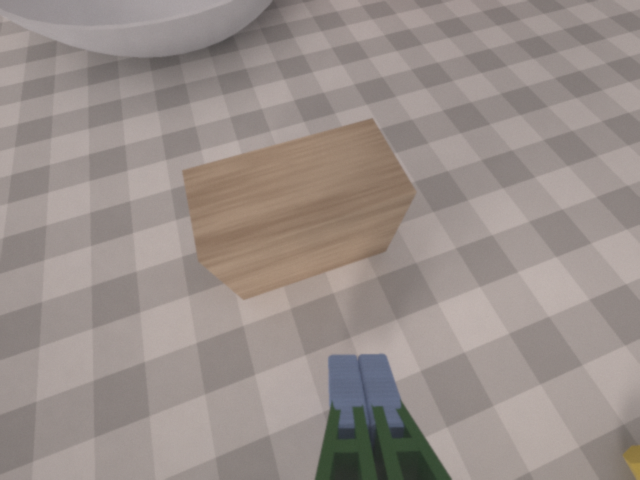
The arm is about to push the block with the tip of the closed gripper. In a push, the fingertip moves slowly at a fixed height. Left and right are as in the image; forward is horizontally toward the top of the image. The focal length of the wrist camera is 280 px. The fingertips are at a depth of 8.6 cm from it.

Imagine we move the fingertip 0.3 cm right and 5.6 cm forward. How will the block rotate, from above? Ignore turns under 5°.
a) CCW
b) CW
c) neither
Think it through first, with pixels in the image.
The push goes from (356, 373) to (357, 216).
In the image, it goes mostly up.
The center of mass is at (301, 218). Projected to the push's height, it's at (303, 229).
The push's line passes right of the center of mass.
Pushing up, right of the center of mass, turns it counterclockwise.
Answer: a

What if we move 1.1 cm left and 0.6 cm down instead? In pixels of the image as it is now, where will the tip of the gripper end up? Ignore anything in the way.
(320, 373)

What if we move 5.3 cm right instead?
(530, 373)

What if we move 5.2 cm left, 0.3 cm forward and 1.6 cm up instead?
(164, 360)
